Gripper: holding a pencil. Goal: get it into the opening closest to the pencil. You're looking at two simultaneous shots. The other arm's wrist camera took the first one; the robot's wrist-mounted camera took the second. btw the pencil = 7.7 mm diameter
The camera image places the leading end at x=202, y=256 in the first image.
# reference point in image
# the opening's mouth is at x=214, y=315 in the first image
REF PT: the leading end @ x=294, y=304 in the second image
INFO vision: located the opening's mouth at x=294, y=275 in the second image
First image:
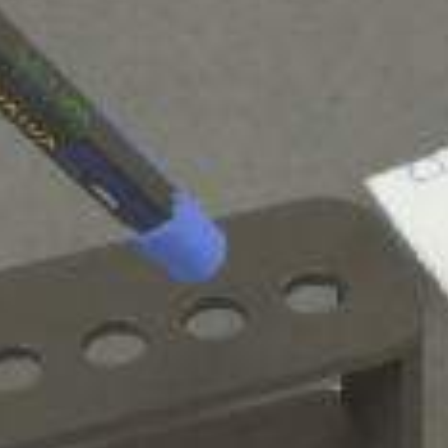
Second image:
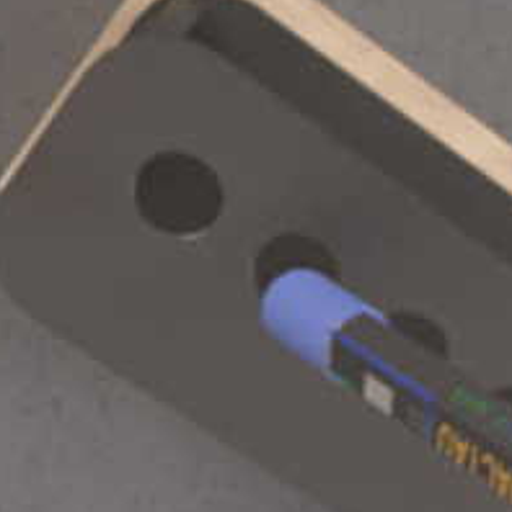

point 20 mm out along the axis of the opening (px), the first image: x=201, y=185
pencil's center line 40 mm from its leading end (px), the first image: x=25, y=87
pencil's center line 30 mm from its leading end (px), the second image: x=450, y=410
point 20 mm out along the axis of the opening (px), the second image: x=277, y=327
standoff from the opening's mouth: 10 mm
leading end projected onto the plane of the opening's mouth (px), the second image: x=302, y=280
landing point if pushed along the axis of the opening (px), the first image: x=208, y=317

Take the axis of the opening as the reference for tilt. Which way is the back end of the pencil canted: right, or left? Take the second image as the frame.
It's canted right.

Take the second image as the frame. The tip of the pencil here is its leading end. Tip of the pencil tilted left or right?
Left

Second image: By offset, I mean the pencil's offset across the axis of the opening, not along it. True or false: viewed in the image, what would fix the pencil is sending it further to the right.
False

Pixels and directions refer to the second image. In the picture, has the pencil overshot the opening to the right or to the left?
It has overshot to the right.

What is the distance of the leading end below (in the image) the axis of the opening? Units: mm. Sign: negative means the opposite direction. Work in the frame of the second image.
1

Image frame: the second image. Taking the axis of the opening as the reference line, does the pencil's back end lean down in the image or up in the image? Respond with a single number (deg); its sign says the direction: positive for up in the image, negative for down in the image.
-7.5

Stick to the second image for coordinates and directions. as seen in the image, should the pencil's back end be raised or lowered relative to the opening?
it should be raised.

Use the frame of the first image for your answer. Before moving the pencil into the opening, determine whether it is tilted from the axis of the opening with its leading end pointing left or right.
right

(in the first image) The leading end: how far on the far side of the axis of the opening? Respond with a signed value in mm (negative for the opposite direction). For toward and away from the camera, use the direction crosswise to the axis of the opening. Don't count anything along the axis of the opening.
0

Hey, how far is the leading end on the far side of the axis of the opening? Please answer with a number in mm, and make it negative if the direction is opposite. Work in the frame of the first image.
0
